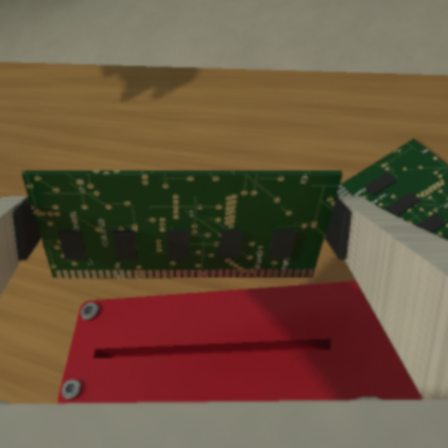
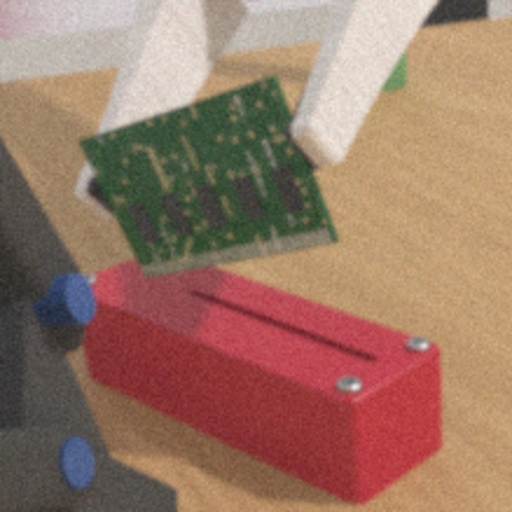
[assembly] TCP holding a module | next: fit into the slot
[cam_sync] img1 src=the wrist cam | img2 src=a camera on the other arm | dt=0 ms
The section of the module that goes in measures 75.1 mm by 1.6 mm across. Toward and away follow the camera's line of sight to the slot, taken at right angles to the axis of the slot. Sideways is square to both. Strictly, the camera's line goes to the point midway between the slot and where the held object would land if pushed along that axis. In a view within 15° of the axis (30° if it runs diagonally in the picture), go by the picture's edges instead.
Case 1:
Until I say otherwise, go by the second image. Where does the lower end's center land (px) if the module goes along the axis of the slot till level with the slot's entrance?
[246, 338]
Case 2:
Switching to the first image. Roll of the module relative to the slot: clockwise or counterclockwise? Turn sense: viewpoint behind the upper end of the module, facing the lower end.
Counterclockwise
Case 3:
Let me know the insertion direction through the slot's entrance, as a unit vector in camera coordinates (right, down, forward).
[0.30, 0.54, 0.79]
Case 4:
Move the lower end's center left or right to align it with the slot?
Left
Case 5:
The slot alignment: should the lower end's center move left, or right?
Left
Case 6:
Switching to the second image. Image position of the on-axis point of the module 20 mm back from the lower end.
[203, 189]
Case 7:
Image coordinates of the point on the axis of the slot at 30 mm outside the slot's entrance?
[264, 224]
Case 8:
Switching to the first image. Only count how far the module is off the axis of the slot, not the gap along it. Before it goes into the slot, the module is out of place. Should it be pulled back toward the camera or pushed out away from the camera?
Pulled back
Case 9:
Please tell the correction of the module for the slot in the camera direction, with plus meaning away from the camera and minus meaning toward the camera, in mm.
-10.2 mm
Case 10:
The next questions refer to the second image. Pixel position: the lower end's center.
[235, 261]
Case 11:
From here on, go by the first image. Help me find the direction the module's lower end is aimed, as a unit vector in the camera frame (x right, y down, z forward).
[-0.02, 0.61, 0.79]
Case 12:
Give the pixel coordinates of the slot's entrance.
[204, 349]
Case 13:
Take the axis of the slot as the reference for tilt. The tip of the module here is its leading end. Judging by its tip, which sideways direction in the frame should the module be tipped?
Right
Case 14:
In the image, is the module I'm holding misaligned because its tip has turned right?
No
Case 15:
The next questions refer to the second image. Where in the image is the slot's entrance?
[276, 323]
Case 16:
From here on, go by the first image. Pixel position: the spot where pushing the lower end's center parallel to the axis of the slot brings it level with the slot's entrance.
[207, 314]
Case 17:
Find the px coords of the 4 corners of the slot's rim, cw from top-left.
[95, 348], [330, 338], [331, 349], [92, 358]
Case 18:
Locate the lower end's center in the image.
[183, 276]
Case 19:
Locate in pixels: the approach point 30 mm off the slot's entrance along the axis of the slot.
[171, 301]
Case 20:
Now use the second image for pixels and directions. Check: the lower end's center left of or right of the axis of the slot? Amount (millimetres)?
9.1 mm left
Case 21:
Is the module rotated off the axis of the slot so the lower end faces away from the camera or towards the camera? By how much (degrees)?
11° towards
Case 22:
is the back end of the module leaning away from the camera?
yes
